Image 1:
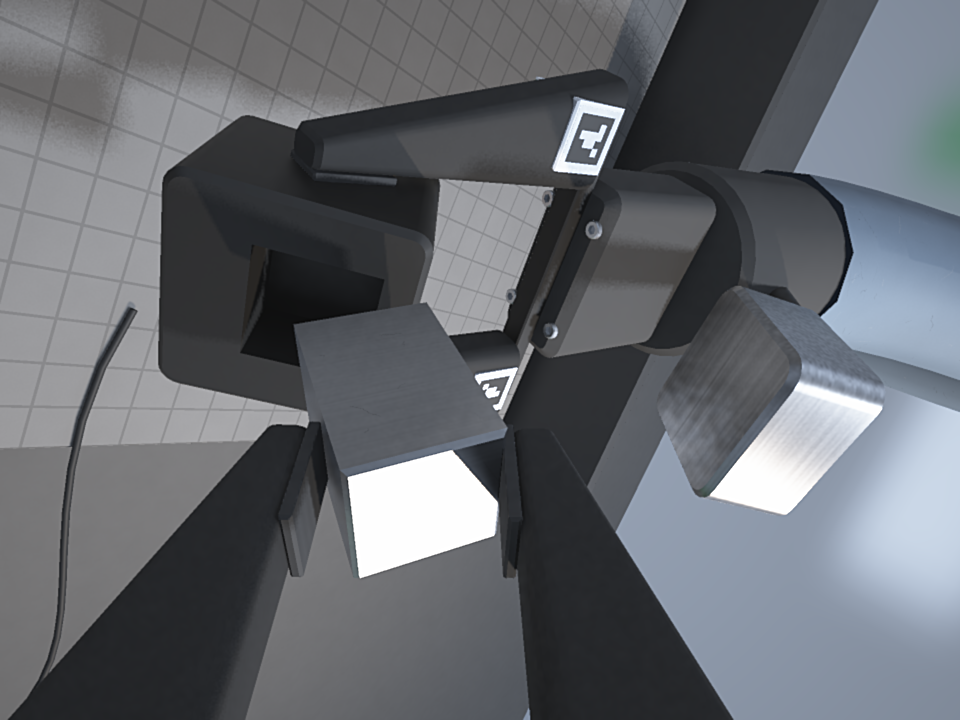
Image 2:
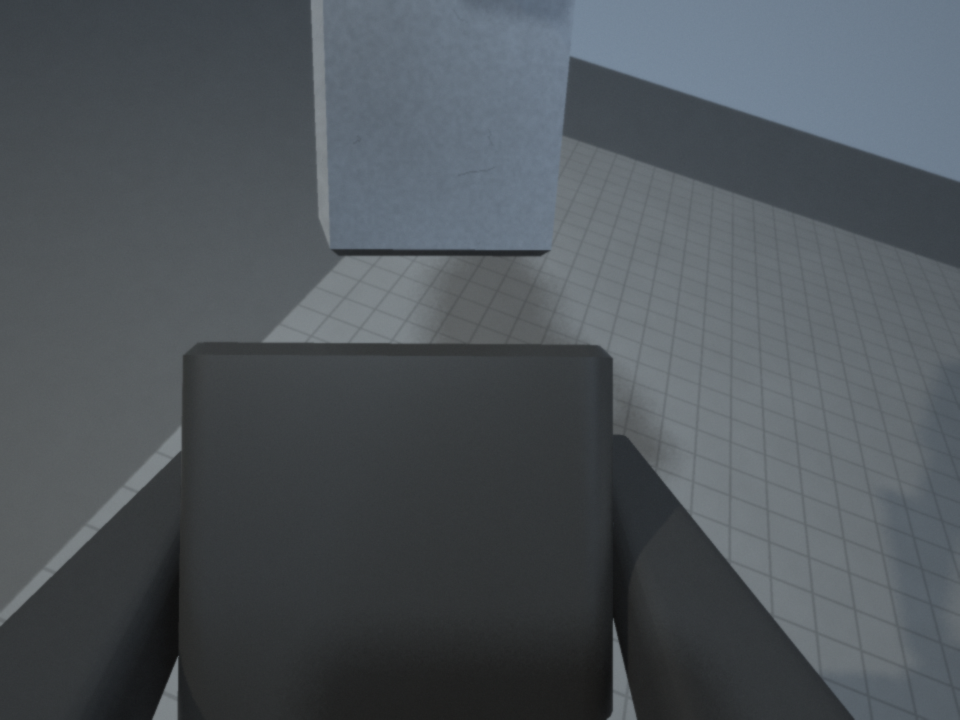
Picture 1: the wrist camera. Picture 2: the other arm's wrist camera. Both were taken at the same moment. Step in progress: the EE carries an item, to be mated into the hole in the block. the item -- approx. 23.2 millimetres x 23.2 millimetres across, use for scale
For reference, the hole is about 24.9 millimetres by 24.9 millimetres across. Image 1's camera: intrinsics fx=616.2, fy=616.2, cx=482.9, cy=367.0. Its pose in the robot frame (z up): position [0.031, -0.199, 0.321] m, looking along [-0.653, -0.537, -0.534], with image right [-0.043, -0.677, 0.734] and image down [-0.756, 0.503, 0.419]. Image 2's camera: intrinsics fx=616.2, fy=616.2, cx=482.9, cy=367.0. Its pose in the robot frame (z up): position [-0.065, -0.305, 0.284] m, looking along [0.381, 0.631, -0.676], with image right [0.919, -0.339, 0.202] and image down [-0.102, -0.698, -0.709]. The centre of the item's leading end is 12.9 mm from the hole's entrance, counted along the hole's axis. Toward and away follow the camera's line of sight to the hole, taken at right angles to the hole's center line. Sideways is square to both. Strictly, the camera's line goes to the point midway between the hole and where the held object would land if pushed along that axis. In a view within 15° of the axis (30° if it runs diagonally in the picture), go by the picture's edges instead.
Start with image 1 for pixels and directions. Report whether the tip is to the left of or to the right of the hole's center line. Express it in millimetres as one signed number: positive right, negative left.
13
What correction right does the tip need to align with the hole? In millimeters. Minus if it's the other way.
-13
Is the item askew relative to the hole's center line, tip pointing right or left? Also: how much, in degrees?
21° left
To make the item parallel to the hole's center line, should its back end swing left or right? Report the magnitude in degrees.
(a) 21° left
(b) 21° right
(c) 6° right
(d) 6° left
a
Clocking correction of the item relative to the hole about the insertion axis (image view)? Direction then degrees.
CW 15 deg
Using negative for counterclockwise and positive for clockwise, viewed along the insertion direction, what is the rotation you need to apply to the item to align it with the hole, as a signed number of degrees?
+15°
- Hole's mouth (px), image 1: (309, 317)
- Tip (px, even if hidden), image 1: (365, 363)
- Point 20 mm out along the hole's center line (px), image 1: (285, 375)
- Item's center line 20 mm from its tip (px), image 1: (396, 434)
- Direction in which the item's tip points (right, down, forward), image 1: [-0.39, -0.58, 0.72]
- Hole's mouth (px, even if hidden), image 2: (419, 351)
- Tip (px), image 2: (423, 239)
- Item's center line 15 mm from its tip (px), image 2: (426, 103)
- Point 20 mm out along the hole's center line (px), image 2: (420, 209)
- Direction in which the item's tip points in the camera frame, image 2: [-0.06, 0.94, 0.35]
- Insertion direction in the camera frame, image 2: [0.00, 1.00, -0.02]
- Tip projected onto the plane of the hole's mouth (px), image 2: (423, 346)
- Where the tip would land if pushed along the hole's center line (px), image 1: (374, 328)
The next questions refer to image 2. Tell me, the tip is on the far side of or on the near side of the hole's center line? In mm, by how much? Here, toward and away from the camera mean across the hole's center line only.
13 mm to the near side
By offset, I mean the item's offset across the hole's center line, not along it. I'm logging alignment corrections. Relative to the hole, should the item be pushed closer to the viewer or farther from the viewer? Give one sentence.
It should be pushed farther from the viewer.
